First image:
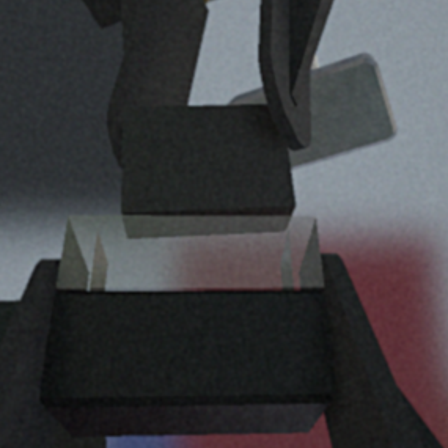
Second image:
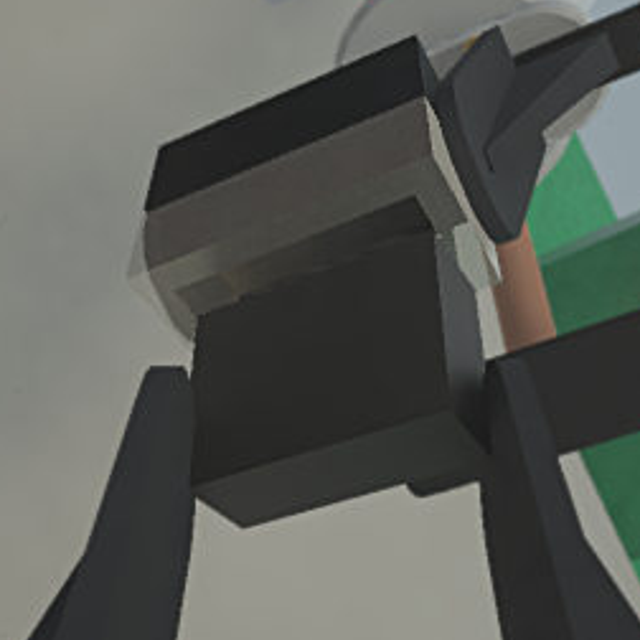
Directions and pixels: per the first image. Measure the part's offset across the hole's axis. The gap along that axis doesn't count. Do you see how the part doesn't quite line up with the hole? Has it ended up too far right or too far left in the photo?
It's ended up too far right.

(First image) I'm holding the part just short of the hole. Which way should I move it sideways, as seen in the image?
Left.

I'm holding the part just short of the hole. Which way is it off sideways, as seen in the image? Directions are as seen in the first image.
Right.

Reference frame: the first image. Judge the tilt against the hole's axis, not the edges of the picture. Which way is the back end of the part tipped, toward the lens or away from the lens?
Toward the lens

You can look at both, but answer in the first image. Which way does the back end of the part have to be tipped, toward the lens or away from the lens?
Away from the lens

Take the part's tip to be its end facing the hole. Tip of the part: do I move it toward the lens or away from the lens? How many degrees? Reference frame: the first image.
Toward the lens, 7°

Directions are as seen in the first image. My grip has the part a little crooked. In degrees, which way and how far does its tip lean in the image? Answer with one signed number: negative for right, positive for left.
-4°
